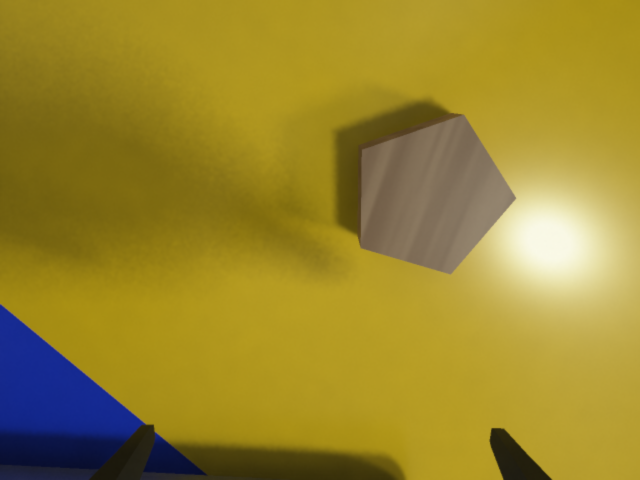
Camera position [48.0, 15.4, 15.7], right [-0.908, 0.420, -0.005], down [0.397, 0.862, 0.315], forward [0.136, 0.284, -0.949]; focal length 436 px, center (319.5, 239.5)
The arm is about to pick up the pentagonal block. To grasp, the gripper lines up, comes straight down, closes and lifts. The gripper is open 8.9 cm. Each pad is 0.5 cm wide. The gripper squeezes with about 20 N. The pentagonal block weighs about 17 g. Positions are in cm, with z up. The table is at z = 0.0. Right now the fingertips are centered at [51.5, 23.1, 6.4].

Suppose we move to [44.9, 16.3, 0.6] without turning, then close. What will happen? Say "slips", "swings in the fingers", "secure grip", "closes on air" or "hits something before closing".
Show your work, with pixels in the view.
Open fingertips: [282, 77] and [555, 79]
Their height above the table: 0.6 cm
Way in: clear.
Between the pads: nothing. They close 0.8 cm to the side of it.
Answer: closes on air

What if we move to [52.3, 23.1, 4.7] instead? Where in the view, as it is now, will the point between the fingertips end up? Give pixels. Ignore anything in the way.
[298, 400]

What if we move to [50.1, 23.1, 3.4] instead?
[361, 352]

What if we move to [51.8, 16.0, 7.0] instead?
[163, 203]

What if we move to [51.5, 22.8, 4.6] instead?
[317, 381]

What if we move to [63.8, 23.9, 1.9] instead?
[55, 469]
